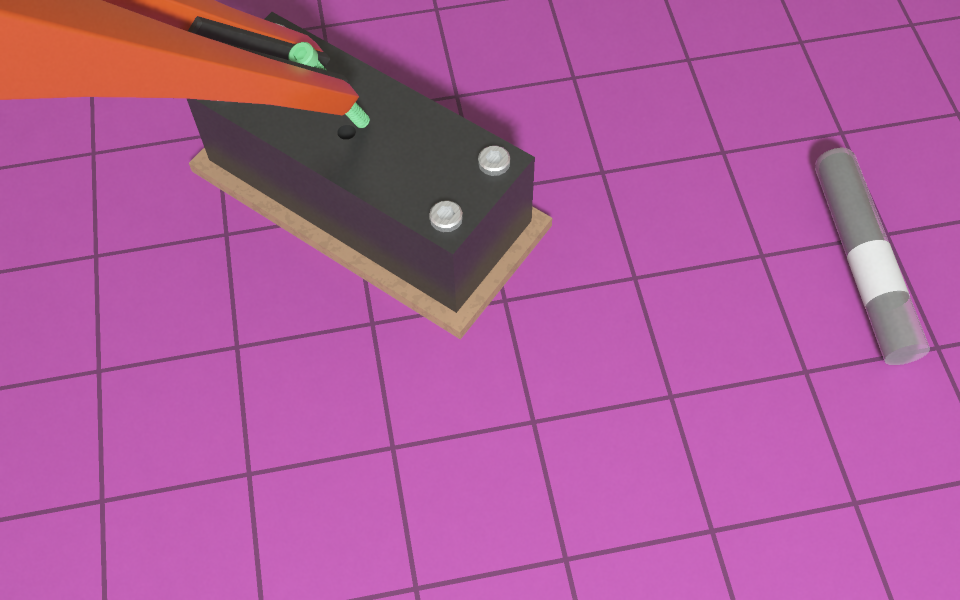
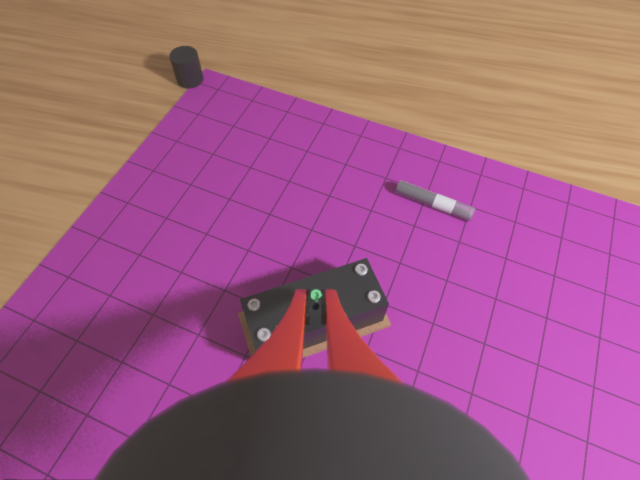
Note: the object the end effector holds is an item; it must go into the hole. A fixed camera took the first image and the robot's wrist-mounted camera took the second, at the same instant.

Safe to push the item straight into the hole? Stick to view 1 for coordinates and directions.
No. Tilt the item's back end 19° right and 8° away from the camera, pivoting on its bottom. Shift the item 3.4 mm left and 1.5 mm towards the camera. Then slide it straight in.
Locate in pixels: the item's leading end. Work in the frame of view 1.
x=362, y=121
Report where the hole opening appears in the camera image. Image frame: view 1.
x=346, y=132
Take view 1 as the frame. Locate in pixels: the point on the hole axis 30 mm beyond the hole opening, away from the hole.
x=325, y=19
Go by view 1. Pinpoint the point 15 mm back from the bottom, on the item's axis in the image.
x=328, y=84
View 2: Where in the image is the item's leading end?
x=315, y=298
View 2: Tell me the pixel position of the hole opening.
x=315, y=306
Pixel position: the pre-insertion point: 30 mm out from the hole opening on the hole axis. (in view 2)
x=316, y=277
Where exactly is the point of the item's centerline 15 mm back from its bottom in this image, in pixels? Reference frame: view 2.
x=315, y=296
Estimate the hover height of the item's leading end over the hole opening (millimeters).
0.6
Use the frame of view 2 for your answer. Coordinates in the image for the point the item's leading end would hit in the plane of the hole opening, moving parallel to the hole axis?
x=315, y=299
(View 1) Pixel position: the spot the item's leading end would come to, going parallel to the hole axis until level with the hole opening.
x=363, y=123
